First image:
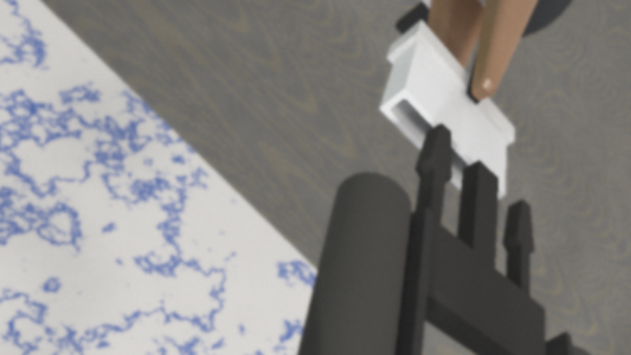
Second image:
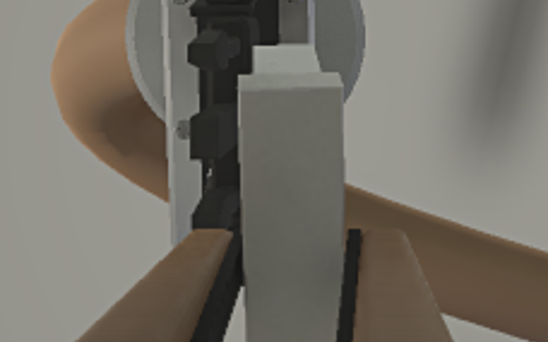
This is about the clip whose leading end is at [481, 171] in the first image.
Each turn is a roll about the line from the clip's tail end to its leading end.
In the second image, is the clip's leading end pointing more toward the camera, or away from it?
toward
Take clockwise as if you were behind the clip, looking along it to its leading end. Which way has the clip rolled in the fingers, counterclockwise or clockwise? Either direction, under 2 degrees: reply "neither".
neither
